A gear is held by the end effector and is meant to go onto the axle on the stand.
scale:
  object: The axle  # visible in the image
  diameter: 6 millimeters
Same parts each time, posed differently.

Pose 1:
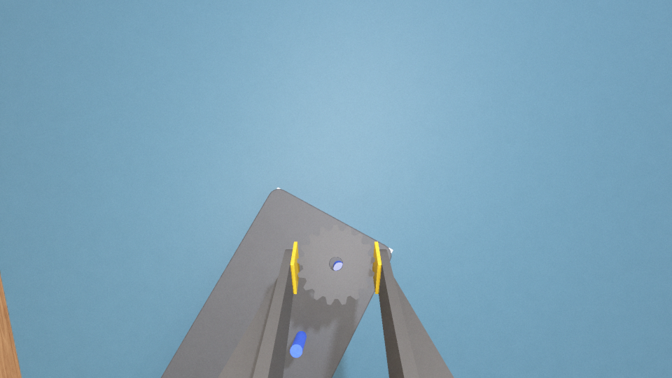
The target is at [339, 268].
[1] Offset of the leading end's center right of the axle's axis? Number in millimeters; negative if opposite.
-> -1.9
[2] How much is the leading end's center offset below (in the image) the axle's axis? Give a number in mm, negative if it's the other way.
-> -2.8
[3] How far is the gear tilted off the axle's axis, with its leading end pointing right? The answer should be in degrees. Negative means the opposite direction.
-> 1
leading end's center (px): [336, 263]

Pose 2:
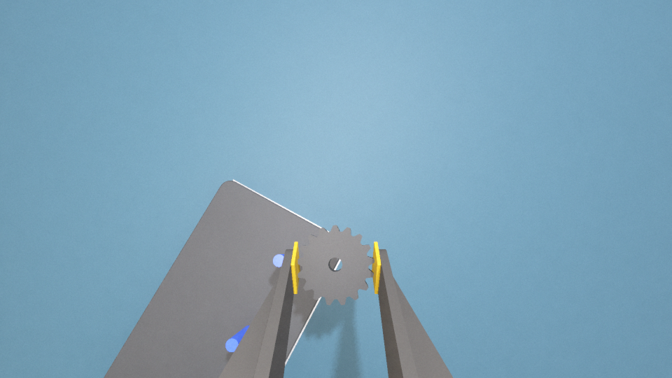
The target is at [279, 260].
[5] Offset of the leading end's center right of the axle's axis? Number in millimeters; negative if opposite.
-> 28.0
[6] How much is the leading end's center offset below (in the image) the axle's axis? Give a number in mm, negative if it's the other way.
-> 1.2
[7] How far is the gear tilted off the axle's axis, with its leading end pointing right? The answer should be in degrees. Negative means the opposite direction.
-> 2
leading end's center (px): [336, 263]

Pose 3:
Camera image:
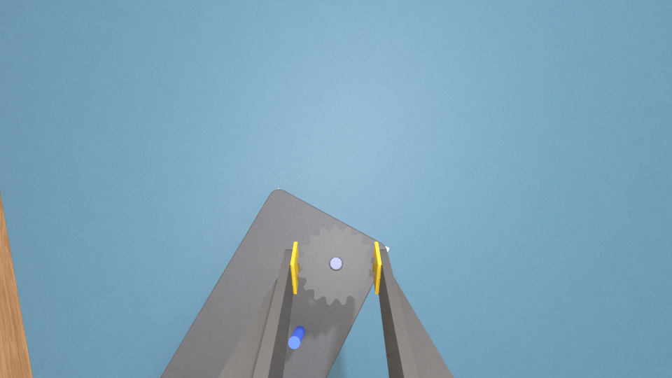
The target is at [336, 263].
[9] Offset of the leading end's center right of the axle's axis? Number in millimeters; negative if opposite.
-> 0.0
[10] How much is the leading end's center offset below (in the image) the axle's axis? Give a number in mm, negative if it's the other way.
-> 0.0
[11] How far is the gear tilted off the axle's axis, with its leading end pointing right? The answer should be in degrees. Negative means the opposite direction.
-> 0
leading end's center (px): [336, 263]
